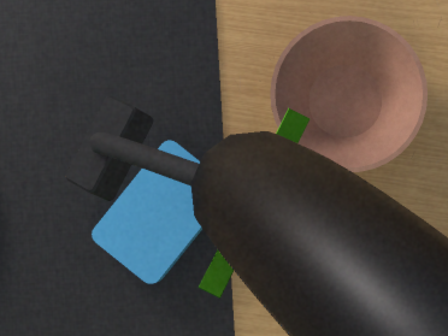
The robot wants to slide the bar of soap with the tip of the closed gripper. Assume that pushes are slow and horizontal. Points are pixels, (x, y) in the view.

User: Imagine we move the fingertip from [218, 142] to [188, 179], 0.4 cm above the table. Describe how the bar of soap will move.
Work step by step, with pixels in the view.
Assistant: In the view, it goes mostly down.
The center of mass is at [162, 212].
The push's line passes through the center of mass.
Pushing down, through the center of mass, slides it with almost no turn.
Answer: It slides along with almost no turn.
